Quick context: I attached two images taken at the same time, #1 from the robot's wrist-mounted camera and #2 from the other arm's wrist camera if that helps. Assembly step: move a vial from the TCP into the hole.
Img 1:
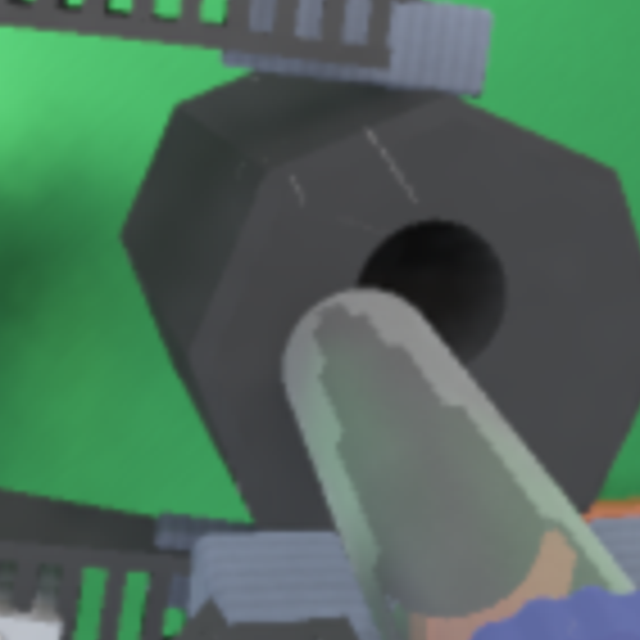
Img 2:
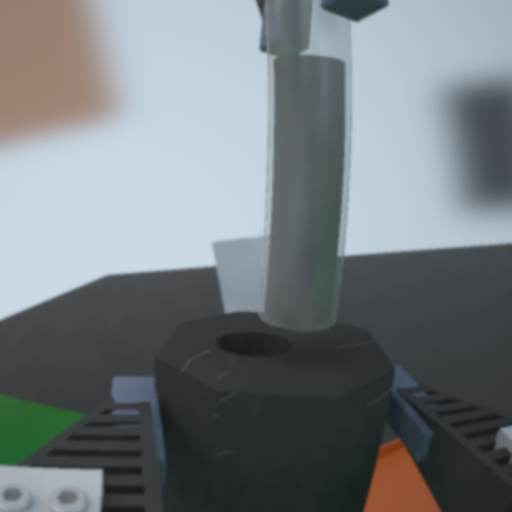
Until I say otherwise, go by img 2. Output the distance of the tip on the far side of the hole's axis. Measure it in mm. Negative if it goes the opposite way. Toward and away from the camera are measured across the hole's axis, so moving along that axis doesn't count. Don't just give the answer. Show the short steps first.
Img 2: tip at (296, 320), hole at (254, 343)
Img 1: tip at (359, 363), hole at (431, 298)
Let g be the gap along the axis, d the offset away from img 2's camera, and s the offset to the right in img 2
s ≈ 8.8 mm
In img 2 it looks 5.1 mm out along the axis: 0.95 g + 0.31 d - 0.01 s = 5.1
In img 1 it looks -1.9 mm out along the axis: 0.36 g + 0.92 d + 0.18 s = -1.9
Solving: g = 7.7 mm, d = -6.8 mm
So: -6.8

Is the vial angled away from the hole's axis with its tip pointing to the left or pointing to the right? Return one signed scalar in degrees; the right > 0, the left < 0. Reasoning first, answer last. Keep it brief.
Tip at (296, 320)
50 mm back along its center line: (309, 66)
If it were straight, that would be at (298, 71)
The difference has a component of 9.8 px to the right
At about 5.09 px/mm, that's 9.8 / 5.09 = 1.9 mm
Its rear end leans asin(1.9 / 50) = 2° that way, so its tip points to the left
So: -2

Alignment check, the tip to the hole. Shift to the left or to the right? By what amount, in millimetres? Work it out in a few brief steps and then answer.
Tip at (296, 320), hole at (254, 343)
Gap along the axis ≈ 7.7 mm
Pushed straight in, it lands at (293, 356)
Its miss has a component of 40.1 px to the right
Scale that way ≈ 4.56 px/mm
Offset = 40.1 / 4.56 = 8.8 mm
So: left, 8.8 mm

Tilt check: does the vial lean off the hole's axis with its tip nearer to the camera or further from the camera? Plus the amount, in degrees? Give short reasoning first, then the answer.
Tip at (296, 320)
50 mm back along its center line: (309, 66)
If it were straight, that would be at (298, 71)
The difference has a component of 6.0 px nearer to the camera
At about 1.31 px/mm, that's 6.0 / 1.31 = 4.6 mm
Its rear end leans asin(4.6 / 50) = 5° that way, so its tip points further from the camera
So: further, 5 degrees
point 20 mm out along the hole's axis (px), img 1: (488, 342)
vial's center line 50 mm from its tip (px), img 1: (453, 530)
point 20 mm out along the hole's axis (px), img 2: (258, 254)
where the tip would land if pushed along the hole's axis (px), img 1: (342, 345)

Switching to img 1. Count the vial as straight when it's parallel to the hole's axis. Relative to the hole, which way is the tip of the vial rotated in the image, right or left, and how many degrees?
Right, 6 degrees

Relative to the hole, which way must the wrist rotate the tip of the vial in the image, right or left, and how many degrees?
Left, 6 degrees
